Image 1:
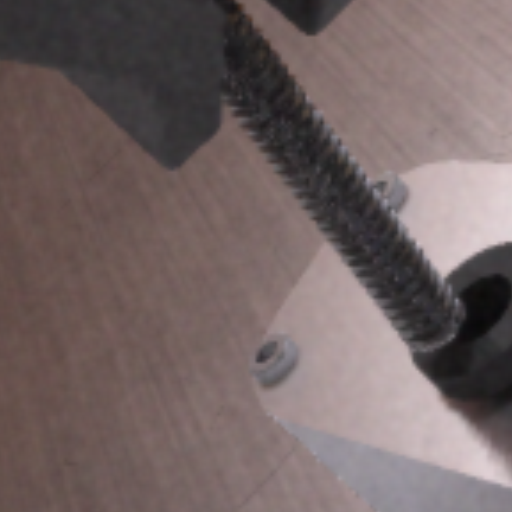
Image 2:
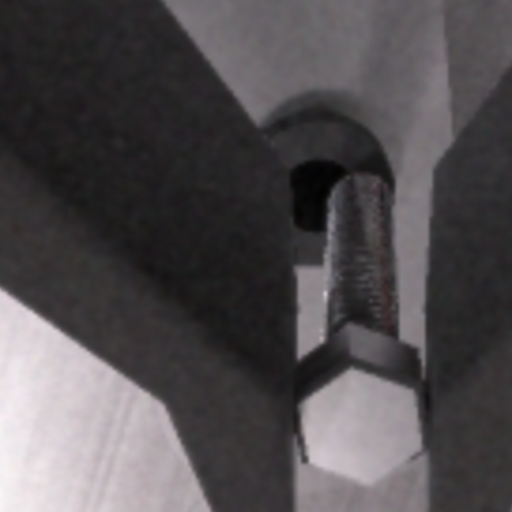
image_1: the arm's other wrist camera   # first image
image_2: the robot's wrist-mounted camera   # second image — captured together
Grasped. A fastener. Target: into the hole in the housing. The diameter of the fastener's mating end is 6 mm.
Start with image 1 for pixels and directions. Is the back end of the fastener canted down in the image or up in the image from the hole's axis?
Up
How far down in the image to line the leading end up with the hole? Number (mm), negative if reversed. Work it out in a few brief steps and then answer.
Leading end at (437, 328), hole at (477, 308)
Gap along the axis ≈ 2.0 mm
Pushed straight in, it lands at (452, 343)
Its miss has a component of 42.3 px down in the image
Scale that way ≈ 11.9 px/mm
Offset = 42.3 / 11.9 = 3.6 mm
=> -3.6
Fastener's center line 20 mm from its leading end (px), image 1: (305, 152)
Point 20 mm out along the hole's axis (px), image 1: (325, 157)
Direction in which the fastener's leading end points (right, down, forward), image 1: [0.57, 0.76, 0.30]
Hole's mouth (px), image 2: (317, 196)
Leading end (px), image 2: (361, 202)
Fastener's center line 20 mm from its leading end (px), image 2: (361, 292)
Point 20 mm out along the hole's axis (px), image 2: (346, 287)
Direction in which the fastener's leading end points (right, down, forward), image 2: [0.00, -0.45, 0.89]
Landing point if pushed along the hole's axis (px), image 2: (358, 193)
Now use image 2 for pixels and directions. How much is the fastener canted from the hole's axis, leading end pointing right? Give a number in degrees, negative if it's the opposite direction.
7
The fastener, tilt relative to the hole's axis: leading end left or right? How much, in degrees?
7 degrees right
